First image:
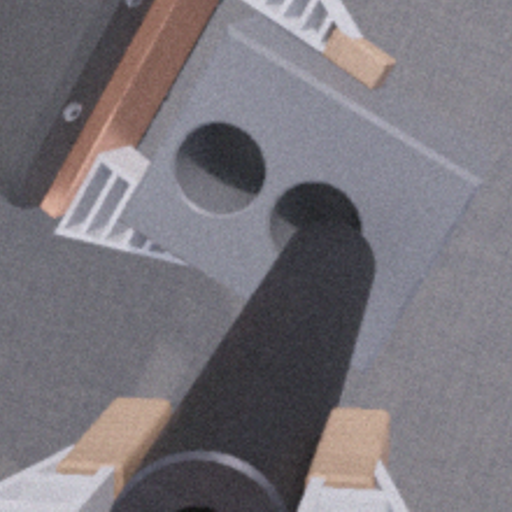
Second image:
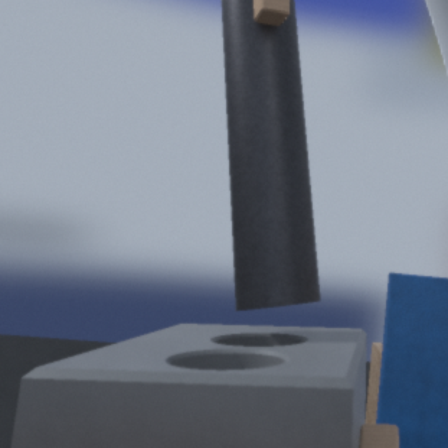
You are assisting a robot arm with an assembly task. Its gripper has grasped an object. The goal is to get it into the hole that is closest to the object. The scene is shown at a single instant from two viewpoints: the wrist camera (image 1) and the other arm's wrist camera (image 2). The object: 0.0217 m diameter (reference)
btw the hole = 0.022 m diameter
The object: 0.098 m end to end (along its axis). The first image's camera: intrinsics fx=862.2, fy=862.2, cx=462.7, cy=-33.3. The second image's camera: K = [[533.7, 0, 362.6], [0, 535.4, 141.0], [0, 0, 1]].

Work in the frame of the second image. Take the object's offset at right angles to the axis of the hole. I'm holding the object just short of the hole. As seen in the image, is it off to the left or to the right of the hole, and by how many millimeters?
To the right, 4.1 mm
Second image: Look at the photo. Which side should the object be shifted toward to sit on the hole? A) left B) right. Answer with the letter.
A
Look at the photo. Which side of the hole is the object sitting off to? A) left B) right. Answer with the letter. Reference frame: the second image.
B
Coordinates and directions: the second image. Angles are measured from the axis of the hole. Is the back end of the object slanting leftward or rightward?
It slants leftward.
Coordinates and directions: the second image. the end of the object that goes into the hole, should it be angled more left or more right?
left
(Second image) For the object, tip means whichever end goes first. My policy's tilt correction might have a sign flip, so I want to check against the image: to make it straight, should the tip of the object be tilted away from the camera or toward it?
The tip should be tilted away from the camera.
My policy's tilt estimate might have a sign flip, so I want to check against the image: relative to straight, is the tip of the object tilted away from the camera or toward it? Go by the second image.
The tip is tilted toward the camera.
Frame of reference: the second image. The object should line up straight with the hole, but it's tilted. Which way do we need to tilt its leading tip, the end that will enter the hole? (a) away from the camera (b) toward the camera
a
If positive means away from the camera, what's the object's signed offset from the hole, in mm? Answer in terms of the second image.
+6.6 mm
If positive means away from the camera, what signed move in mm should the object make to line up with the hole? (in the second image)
-6.6 mm
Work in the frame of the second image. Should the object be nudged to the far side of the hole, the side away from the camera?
No
